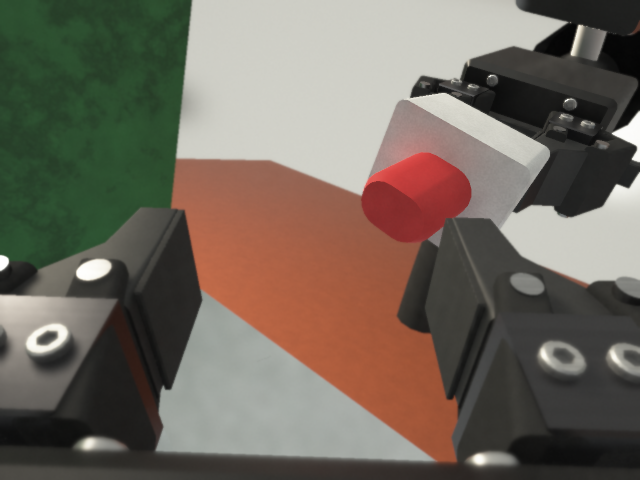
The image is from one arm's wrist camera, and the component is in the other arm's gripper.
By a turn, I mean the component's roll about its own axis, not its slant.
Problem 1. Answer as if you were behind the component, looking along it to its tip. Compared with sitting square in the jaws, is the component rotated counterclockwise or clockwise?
Counterclockwise
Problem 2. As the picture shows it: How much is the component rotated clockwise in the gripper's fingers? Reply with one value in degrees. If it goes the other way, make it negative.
8
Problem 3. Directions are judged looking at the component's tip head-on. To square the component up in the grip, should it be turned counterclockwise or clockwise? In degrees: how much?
8 deg counterclockwise
